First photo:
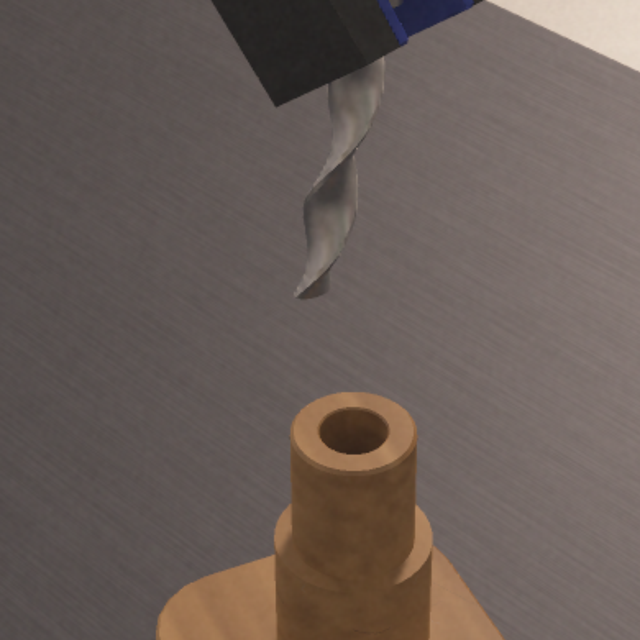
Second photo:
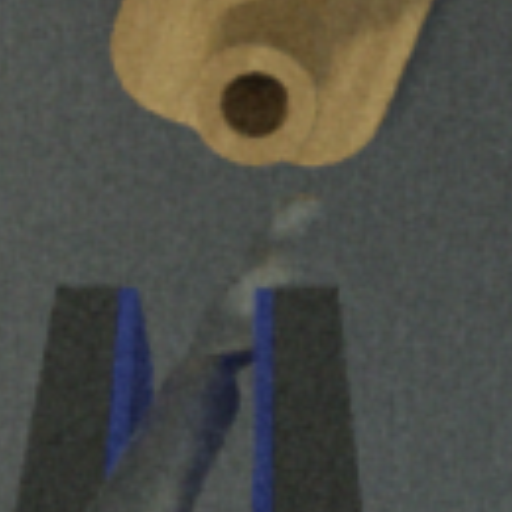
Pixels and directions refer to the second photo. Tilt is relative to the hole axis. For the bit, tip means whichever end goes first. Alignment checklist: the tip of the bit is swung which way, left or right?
right
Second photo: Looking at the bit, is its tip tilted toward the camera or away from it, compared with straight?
away
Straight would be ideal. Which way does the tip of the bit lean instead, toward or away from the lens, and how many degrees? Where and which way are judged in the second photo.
Away from the lens, 3°
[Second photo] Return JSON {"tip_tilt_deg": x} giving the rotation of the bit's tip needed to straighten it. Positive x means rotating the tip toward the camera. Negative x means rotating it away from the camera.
{"tip_tilt_deg": 3}
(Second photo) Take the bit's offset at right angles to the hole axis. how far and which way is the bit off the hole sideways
4.4 mm right
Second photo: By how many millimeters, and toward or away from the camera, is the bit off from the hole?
1.6 mm away from the camera.
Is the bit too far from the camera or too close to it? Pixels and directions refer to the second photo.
Too far from the camera, by 1.6 mm.
